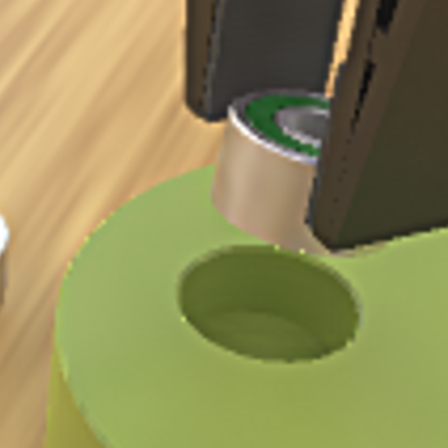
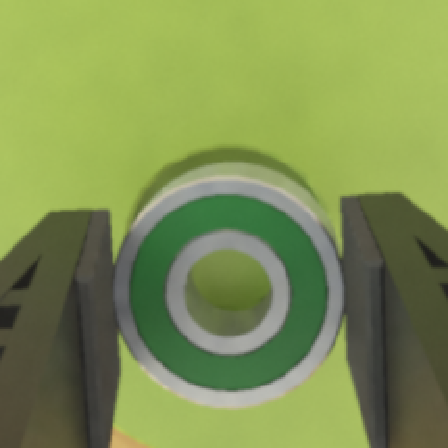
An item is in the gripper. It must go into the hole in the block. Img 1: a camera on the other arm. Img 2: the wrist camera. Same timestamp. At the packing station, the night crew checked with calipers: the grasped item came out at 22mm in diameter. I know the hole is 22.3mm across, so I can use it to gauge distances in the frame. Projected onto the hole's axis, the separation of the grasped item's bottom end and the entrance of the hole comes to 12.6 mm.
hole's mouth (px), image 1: (269, 300)
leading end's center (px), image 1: (301, 211)
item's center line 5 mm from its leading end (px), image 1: (312, 172)
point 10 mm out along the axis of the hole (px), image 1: (283, 233)
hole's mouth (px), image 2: (229, 246)
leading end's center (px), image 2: (233, 270)
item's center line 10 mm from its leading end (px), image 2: (228, 292)
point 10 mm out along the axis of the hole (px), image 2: (233, 278)
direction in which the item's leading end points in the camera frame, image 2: [0.09, -0.05, 0.99]
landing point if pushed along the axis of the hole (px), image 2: (227, 230)
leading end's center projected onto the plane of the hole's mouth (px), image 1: (282, 297)

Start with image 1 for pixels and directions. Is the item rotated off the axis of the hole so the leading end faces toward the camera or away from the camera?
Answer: toward

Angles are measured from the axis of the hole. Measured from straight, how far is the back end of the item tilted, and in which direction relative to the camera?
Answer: 10°, away from the camera

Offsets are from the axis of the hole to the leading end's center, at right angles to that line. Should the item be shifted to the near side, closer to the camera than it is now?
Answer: Yes

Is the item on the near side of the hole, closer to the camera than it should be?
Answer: No

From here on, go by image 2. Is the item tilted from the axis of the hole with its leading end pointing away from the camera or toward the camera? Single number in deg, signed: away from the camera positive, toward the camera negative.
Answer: 9

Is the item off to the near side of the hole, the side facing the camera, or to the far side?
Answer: near
